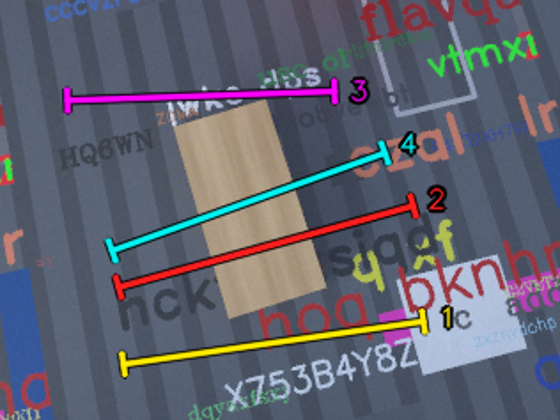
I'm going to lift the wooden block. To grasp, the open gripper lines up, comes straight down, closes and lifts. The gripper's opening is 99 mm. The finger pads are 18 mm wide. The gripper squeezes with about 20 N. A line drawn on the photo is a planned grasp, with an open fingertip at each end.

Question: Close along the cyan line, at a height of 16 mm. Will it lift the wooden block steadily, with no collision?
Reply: Yes.
